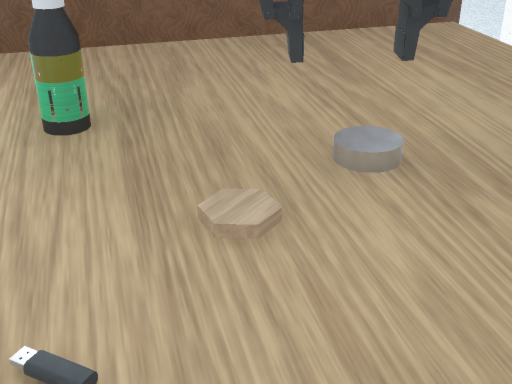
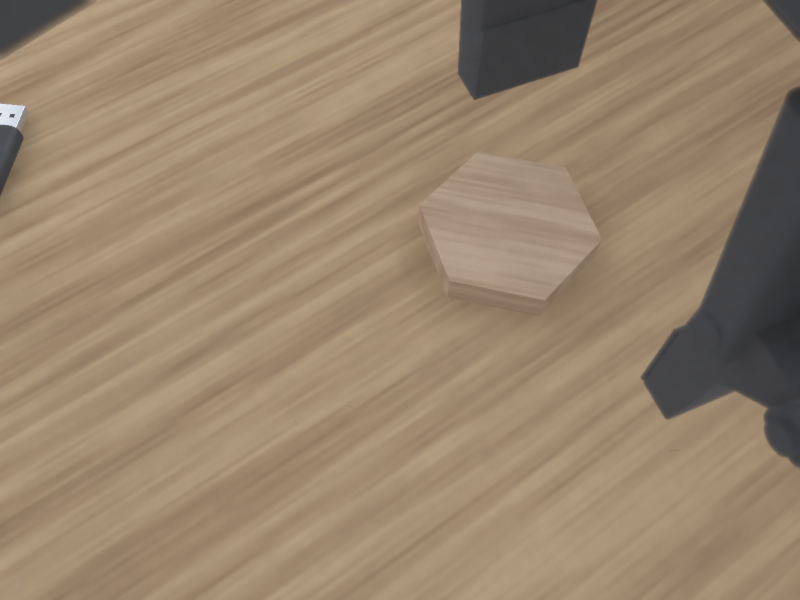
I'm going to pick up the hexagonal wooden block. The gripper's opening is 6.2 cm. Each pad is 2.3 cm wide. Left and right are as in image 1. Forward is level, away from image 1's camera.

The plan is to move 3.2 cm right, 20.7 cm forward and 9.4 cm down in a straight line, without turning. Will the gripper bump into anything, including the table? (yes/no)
no
